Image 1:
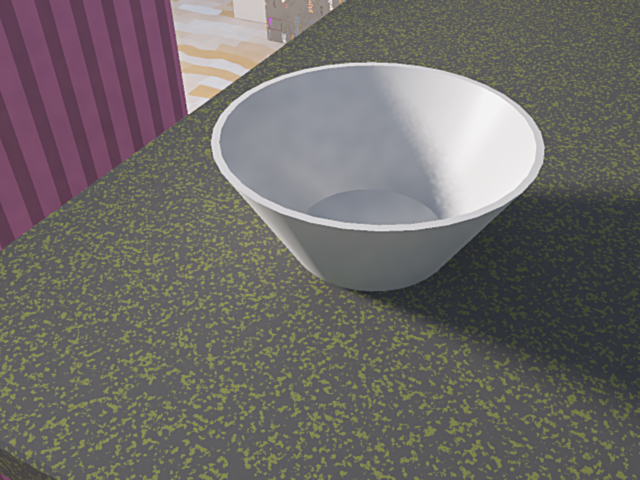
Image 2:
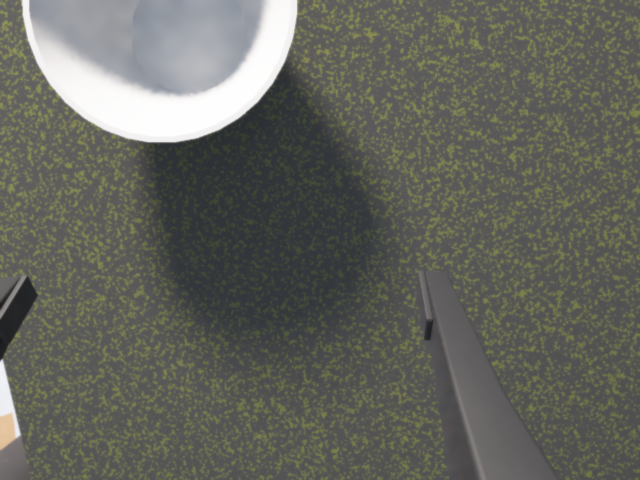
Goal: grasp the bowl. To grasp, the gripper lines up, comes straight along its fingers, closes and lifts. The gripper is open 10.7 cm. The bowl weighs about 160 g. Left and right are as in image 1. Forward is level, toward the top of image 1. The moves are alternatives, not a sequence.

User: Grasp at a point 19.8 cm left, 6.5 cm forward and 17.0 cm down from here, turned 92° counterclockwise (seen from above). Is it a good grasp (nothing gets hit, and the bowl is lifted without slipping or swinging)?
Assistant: No

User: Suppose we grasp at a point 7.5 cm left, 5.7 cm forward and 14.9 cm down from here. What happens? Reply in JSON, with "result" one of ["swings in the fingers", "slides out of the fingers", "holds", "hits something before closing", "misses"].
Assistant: {"result": "misses"}
